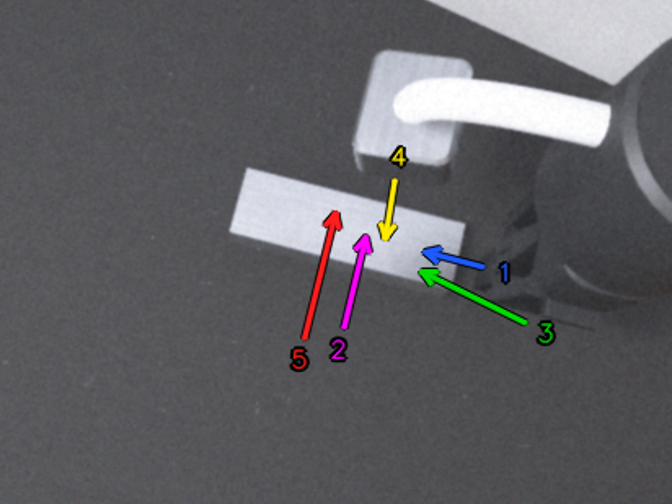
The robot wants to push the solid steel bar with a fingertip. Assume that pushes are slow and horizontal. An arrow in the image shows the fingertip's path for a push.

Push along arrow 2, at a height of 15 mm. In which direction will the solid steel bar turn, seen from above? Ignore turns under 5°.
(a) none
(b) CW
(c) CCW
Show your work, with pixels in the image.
The push goes from (344, 327) to (365, 237).
In the image, it goes mostly up.
The center of mass is at (344, 232).
The push's line passes right of the center of mass.
Pushing up, right of the center of mass, turns it counterclockwise.
Answer: c
